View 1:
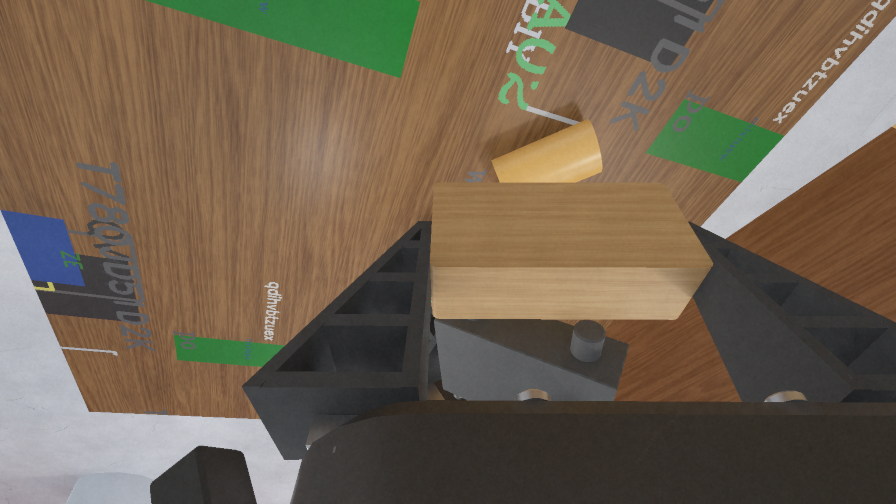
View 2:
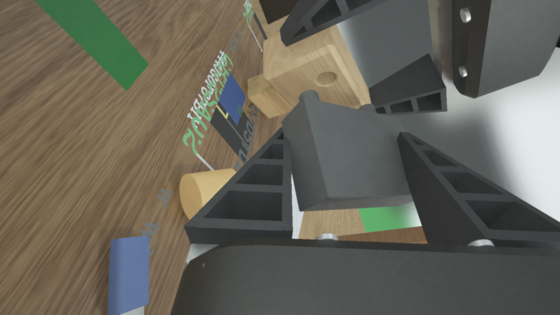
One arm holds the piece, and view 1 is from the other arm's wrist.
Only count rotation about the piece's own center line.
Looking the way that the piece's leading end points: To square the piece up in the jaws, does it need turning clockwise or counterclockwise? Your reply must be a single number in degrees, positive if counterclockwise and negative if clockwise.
28
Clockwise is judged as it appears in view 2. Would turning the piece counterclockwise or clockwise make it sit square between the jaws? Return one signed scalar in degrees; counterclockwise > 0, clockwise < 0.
28
